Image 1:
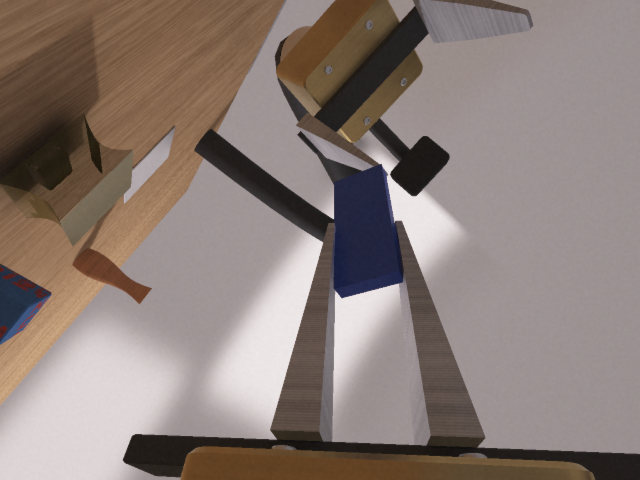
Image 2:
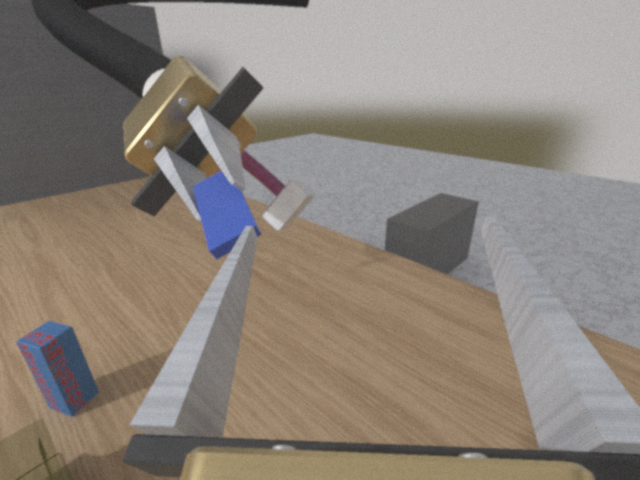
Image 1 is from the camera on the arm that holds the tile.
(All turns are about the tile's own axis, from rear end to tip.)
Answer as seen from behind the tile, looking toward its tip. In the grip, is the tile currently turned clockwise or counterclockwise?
counterclockwise
